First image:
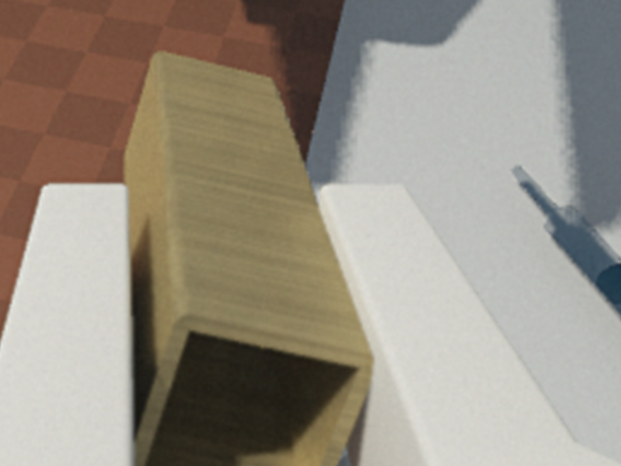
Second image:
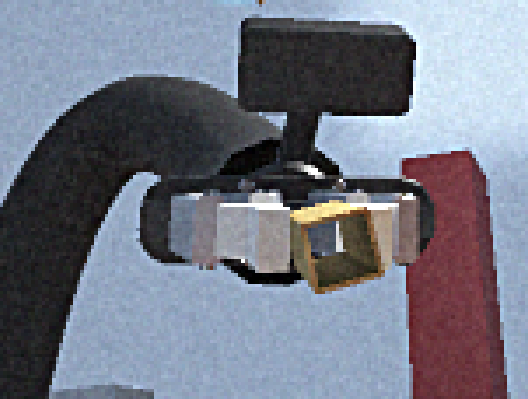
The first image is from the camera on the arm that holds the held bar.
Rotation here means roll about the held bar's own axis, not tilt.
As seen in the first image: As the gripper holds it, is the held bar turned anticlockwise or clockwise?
Clockwise
